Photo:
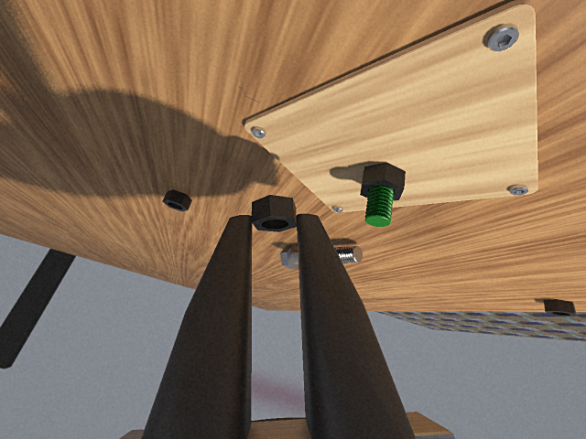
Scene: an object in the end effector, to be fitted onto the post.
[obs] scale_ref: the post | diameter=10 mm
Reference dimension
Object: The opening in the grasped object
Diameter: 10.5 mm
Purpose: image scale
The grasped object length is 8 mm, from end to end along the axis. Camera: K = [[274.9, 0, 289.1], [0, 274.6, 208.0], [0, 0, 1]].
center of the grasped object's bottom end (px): (274, 204)
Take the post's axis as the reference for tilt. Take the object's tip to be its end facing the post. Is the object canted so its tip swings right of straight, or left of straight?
Left
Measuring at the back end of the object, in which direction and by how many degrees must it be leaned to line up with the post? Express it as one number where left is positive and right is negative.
+16°
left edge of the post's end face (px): (365, 219)
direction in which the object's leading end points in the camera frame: [-0.04, -0.91, 0.40]
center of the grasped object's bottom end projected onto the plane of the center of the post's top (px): (276, 198)
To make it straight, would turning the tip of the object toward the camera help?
No
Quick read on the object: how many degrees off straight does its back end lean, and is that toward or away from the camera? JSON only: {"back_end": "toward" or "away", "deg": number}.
{"back_end": "away", "deg": 2}
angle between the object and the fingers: 0°
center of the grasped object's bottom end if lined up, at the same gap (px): (376, 227)
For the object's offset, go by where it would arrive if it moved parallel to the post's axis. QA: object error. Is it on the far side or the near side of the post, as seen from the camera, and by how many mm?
Near side, 2 mm
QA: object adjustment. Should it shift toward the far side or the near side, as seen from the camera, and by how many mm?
Far side, 2 mm
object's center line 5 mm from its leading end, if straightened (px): (271, 215)
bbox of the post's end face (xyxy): [364, 216, 390, 227]
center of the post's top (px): (377, 222)
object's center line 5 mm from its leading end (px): (274, 216)
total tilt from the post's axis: 16°
